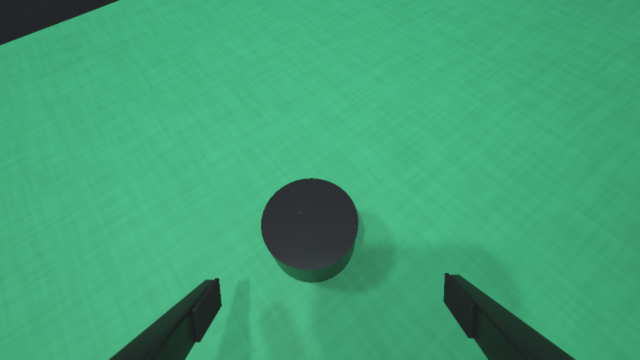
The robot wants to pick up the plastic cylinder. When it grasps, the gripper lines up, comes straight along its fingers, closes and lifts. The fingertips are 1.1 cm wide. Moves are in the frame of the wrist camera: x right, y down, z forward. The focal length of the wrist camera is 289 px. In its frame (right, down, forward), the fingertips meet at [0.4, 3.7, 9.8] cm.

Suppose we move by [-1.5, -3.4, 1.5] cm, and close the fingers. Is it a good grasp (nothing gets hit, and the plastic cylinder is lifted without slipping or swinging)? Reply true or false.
false
